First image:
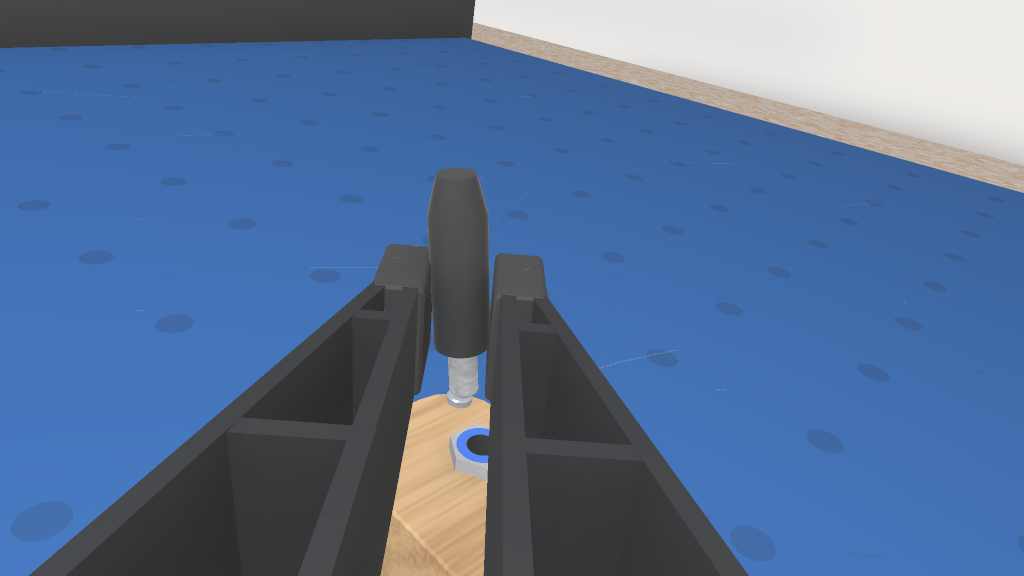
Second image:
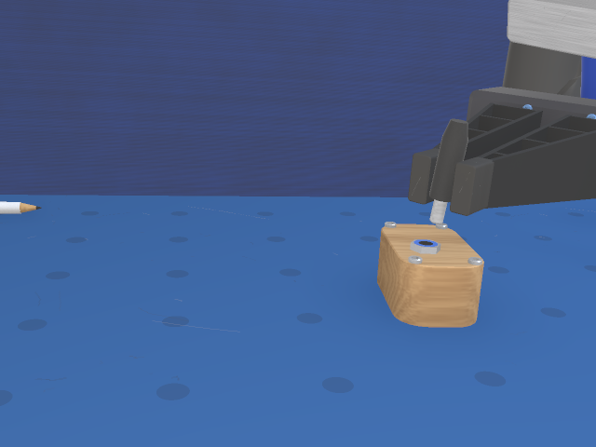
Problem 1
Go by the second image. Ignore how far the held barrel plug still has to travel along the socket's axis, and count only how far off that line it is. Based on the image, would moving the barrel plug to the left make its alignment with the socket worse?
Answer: No
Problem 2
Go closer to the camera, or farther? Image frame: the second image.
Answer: Farther.
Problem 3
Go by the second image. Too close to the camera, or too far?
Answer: Too close.
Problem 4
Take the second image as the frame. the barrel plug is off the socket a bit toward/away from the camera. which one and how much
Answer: toward, 4.1 mm
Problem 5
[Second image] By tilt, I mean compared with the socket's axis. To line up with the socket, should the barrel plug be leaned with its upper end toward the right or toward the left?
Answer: Its upper end should be leaned toward the left.
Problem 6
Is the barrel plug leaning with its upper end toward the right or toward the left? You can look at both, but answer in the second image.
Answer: Its upper end is leaning toward the right.
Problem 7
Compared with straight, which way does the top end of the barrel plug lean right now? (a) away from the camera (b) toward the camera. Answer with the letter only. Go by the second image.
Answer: b
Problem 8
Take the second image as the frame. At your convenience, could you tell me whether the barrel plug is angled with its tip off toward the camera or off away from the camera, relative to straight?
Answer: Away
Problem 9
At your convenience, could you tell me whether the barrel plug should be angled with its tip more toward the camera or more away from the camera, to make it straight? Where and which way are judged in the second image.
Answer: Toward
